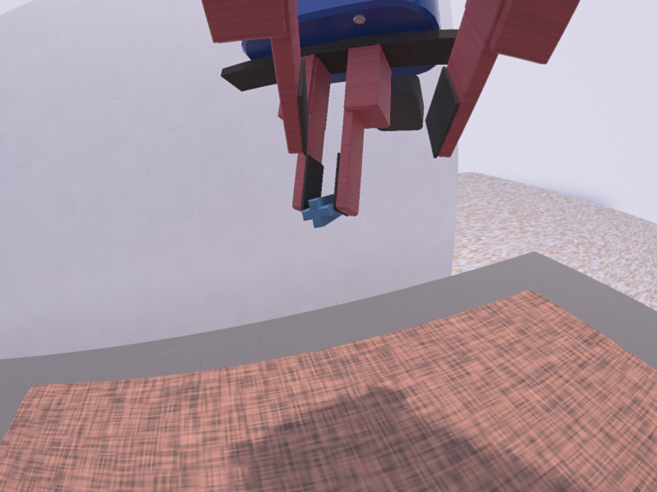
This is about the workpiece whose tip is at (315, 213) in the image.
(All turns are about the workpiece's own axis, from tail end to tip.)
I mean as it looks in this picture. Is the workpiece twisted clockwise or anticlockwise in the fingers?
anticlockwise

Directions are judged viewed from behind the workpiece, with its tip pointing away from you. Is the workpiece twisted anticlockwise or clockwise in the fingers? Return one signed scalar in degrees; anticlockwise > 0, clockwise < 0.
-10

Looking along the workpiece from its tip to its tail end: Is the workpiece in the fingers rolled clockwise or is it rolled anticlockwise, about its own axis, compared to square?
anticlockwise
